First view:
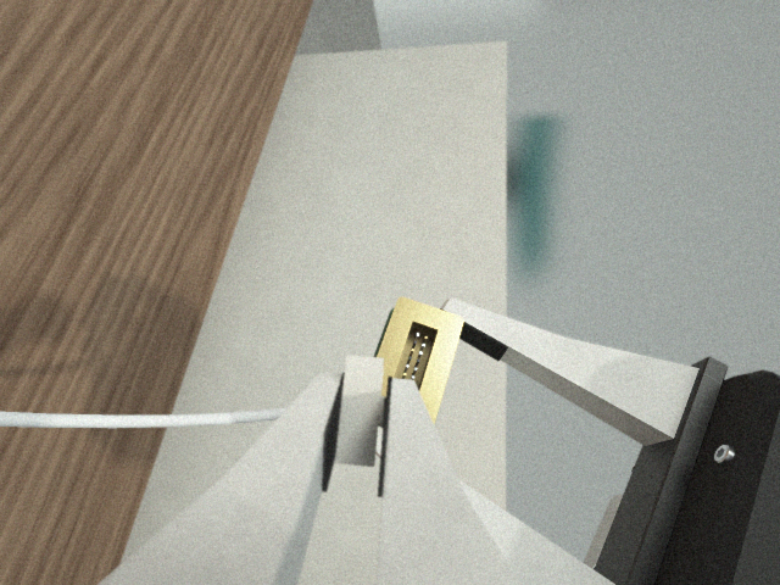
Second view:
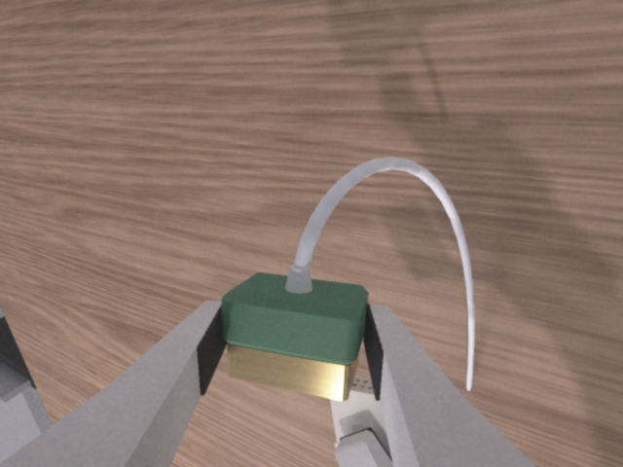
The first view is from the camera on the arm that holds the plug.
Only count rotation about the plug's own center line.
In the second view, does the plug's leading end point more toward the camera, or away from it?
toward

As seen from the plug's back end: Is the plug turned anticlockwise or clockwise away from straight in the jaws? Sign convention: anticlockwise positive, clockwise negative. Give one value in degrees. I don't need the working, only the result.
0
